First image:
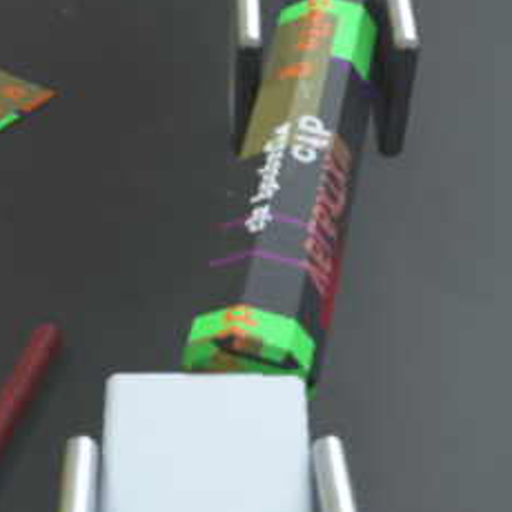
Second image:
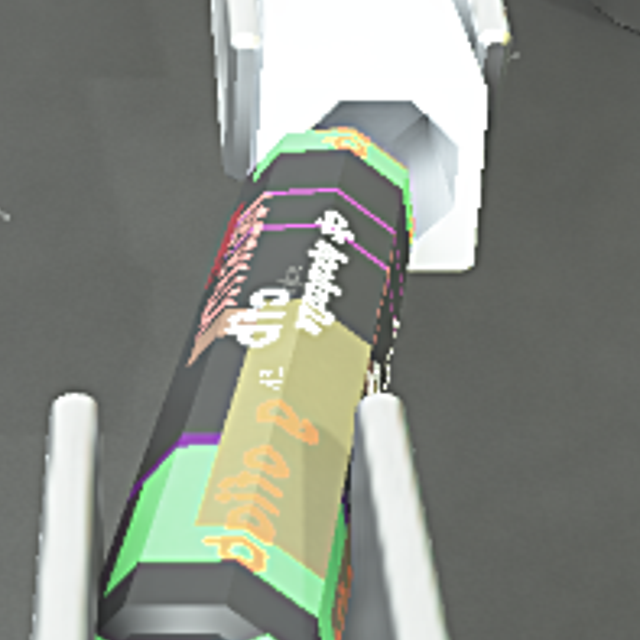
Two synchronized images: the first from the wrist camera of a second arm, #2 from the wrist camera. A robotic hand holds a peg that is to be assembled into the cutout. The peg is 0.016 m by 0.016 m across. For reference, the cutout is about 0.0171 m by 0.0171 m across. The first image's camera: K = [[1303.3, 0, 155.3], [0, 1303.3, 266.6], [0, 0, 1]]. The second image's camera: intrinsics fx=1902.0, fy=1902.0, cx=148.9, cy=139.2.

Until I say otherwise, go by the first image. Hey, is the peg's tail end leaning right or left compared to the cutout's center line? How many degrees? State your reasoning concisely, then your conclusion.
Leading end at (244, 389)
50 mm back along its center line: (309, 118)
If it were straight, that would be at (237, 113)
The difference has a component of 71.4 px right
At about 6.96 px/mm, that's 71.4 / 6.96 = 10.3 mm
Its tail end leans asin(10.3 / 50) = 12° that way, so its leading end points left
So: Right, 12°
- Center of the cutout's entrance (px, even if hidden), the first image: (204, 430)
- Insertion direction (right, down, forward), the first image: [-0.03, 0.73, -0.68]
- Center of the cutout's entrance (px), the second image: (373, 180)
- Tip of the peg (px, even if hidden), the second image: (331, 197)
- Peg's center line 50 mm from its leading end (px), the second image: (250, 496)
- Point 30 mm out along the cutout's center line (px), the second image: (409, 336)
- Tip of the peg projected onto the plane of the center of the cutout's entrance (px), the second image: (326, 172)
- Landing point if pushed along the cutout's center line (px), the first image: (245, 427)
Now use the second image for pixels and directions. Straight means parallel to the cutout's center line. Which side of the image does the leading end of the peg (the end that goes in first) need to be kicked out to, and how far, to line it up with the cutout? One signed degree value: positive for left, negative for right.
12°
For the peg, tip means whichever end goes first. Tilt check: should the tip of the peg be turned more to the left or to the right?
left
